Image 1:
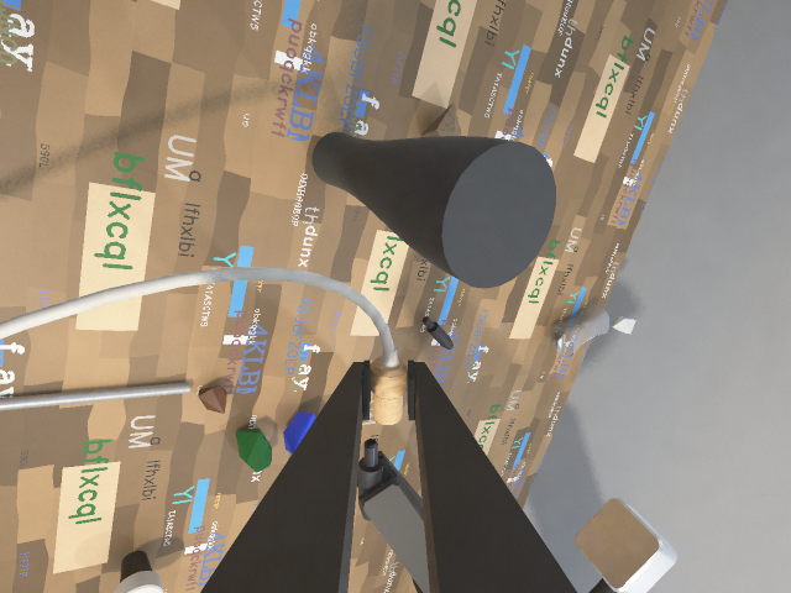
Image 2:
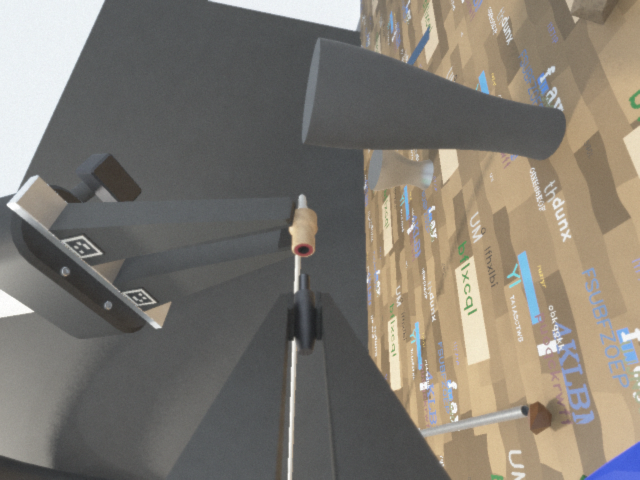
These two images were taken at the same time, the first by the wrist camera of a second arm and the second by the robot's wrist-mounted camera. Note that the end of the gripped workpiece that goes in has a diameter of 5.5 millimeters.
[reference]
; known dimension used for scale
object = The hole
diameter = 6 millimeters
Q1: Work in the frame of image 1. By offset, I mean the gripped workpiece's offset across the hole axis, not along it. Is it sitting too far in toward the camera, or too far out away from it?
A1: Too far in toward the camera
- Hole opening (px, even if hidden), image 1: [387, 416]
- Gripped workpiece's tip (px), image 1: [370, 442]
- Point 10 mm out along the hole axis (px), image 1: [386, 436]
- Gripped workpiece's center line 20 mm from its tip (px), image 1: [370, 480]
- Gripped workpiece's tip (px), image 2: [304, 276]
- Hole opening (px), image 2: [303, 250]
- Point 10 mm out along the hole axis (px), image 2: [303, 266]
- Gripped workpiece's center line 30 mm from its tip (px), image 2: [305, 331]
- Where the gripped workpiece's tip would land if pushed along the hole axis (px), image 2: [303, 258]
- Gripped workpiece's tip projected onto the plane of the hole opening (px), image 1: [371, 419]
